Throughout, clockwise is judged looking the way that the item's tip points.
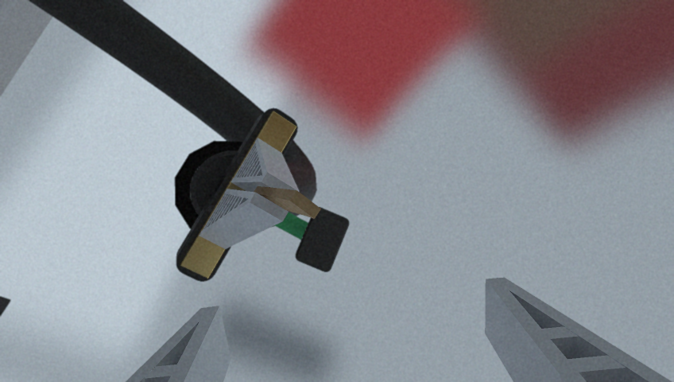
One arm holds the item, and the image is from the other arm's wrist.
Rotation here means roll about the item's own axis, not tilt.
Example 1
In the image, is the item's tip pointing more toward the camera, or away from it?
toward
